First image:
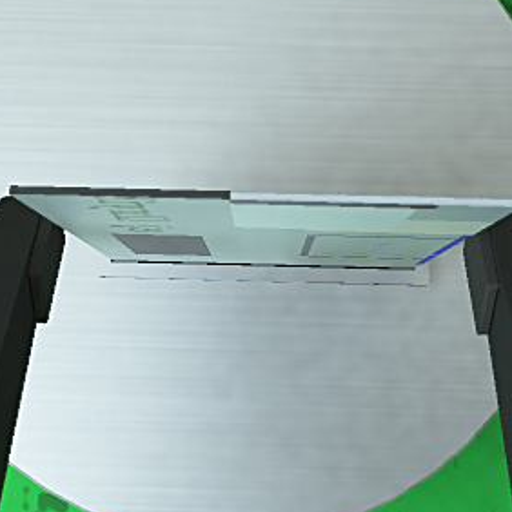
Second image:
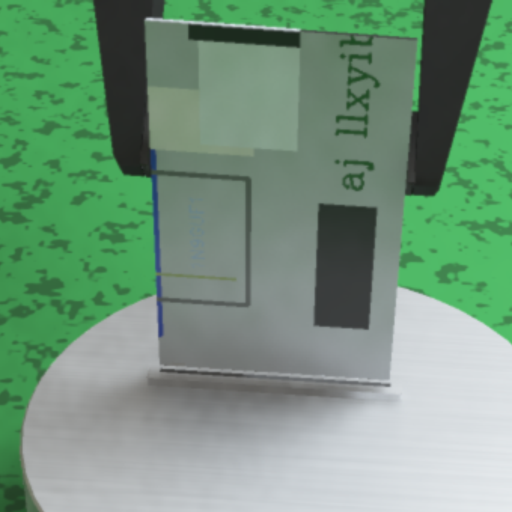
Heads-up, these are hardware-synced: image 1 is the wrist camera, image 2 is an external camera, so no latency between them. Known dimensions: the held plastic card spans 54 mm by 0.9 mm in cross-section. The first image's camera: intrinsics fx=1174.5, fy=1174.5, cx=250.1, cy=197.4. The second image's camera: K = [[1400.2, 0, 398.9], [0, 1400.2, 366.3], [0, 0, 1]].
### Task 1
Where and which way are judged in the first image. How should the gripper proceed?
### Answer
It's lined up and straight, so slide it straight in.
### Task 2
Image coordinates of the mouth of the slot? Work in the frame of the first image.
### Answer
(262, 262)
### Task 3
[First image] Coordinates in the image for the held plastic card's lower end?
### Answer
(263, 261)
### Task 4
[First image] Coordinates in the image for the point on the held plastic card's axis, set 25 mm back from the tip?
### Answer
(264, 248)
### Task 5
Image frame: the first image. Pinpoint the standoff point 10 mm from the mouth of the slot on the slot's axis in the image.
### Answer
(262, 257)
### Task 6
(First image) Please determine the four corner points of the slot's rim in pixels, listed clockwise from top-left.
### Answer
(116, 254), (409, 262), (409, 269), (116, 262)
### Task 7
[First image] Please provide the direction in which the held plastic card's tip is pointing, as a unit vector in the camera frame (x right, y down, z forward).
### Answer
[0.01, 0.13, 0.99]
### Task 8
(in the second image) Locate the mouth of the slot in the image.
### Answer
(275, 377)
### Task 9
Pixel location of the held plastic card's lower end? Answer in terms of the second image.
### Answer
(274, 372)
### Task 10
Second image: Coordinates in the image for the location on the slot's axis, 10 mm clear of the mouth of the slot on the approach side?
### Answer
(276, 343)
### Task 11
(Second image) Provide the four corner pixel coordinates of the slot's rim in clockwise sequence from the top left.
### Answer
(164, 368), (386, 383), (386, 386), (163, 372)
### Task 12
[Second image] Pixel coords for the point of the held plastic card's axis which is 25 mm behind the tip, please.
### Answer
(276, 284)
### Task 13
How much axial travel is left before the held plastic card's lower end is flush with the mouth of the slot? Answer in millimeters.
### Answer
1.6 mm
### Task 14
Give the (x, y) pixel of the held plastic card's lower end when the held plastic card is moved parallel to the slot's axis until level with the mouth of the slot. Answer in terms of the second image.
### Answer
(274, 377)
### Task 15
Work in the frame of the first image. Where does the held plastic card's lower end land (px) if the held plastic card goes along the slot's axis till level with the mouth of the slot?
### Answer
(263, 262)
